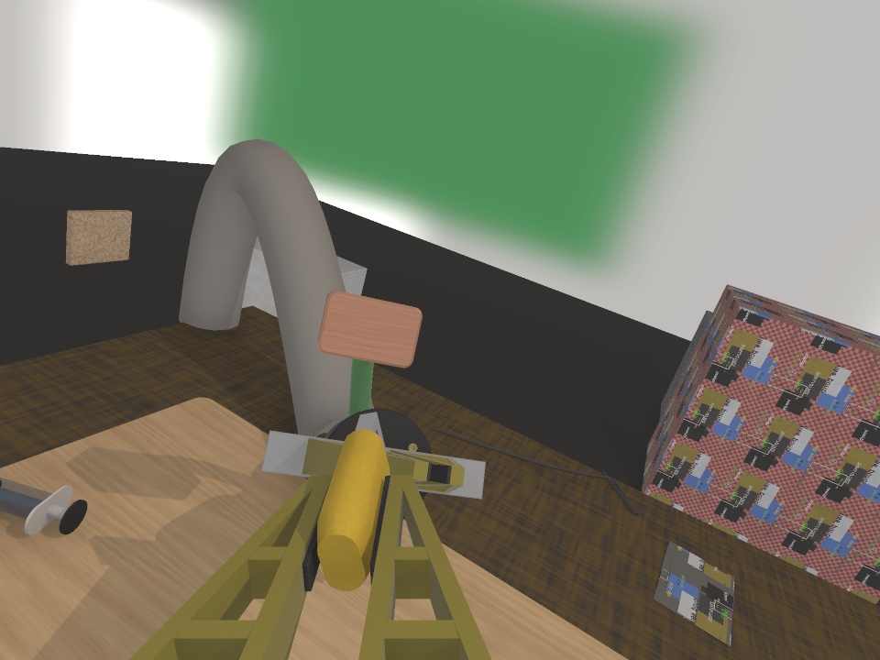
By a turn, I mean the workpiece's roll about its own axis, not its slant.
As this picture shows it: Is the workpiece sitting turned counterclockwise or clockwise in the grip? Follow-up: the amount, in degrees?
counterclockwise, 11 degrees
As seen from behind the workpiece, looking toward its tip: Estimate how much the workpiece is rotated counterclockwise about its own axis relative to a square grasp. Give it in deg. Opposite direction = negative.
11
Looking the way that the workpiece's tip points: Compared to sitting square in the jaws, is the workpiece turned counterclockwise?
yes
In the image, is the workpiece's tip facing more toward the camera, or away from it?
away
